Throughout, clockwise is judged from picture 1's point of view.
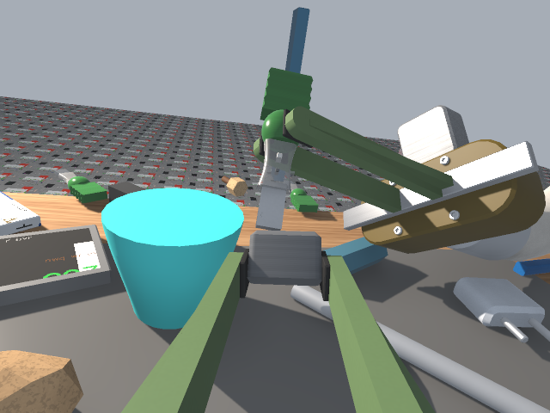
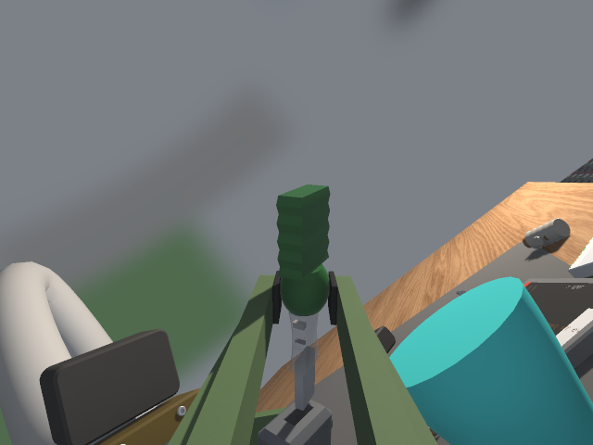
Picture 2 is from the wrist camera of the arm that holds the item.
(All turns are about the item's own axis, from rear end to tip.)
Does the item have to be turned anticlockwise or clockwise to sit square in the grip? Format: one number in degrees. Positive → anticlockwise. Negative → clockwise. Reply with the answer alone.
-26
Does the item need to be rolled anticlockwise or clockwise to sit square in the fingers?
clockwise
